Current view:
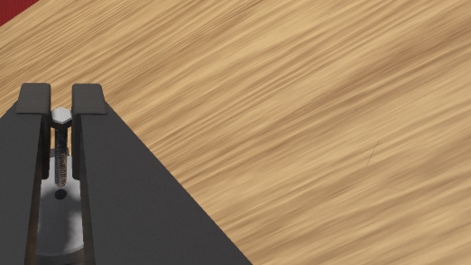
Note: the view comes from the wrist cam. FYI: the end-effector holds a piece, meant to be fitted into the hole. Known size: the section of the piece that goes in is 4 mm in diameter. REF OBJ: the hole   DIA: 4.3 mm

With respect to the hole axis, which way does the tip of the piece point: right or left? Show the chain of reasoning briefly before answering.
Tip at [60, 181]
30 mm back along its center line: [61, 115]
If it were straight, that would be at [42, 116]
The difference has a component of 18.5 px right
At about 3.48 px/mm, that's 18.5 / 3.48 = 5.3 mm
Its rear end leans asin(5.3 / 30) = 10° that way, so its tip points left
Final answer: Left
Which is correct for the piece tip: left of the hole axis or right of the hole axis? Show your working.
Tip at [60, 181], hole at [60, 194]
Gap along the axis ≈ 6.5 mm
Pushed straight in, it lands at [63, 194]
Its miss has a component of 3.4 px right
Scale that way ≈ 2.99 px/mm
Offset = 3.4 / 2.99 = 1.1 mm
Final answer: Right
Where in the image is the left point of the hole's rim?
[54, 196]
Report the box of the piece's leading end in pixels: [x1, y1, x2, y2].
[54, 177, 66, 186]
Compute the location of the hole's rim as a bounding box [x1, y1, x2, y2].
[54, 188, 66, 199]
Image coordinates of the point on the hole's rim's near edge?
[61, 199]
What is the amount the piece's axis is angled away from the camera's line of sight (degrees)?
37°
